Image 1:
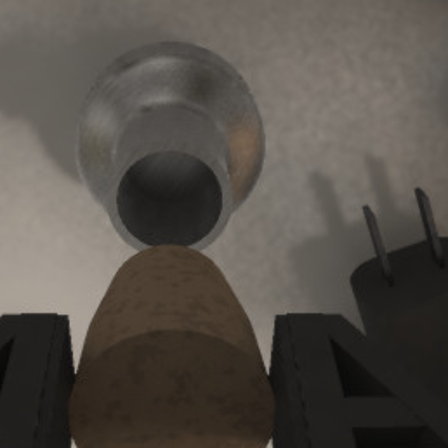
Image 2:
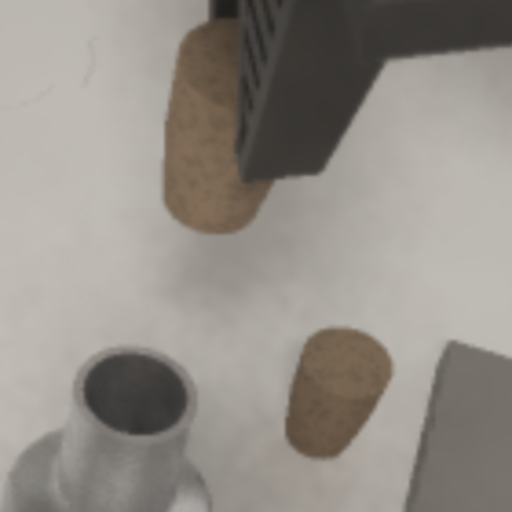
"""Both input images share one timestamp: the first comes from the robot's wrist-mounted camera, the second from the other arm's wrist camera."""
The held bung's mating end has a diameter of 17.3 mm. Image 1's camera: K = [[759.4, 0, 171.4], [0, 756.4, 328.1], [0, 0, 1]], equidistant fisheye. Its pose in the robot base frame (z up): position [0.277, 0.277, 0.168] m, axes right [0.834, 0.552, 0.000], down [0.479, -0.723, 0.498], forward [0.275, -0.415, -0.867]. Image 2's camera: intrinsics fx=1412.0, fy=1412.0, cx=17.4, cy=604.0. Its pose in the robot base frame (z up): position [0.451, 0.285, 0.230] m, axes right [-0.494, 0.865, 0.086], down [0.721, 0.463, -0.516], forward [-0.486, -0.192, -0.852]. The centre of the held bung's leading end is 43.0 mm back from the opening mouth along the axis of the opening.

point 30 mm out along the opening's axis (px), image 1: (168, 280)
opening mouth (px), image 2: (135, 393)
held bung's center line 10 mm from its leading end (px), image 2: (225, 144)
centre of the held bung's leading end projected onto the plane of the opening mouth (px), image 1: (169, 179)
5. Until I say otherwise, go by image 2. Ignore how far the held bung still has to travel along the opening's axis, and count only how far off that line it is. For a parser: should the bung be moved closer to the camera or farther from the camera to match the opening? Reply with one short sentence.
It should be moved closer to the camera.
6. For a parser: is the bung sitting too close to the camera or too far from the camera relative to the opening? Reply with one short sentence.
It is too far from the camera.
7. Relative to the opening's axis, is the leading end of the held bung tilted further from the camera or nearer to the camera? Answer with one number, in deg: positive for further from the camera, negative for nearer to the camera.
1
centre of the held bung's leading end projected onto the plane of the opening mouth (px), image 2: (158, 394)
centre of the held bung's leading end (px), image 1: (169, 300)
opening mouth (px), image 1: (169, 201)
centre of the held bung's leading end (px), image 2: (210, 199)
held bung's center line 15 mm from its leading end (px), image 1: (170, 371)
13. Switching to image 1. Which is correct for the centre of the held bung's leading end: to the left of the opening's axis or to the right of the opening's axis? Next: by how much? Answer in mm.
0.0 mm
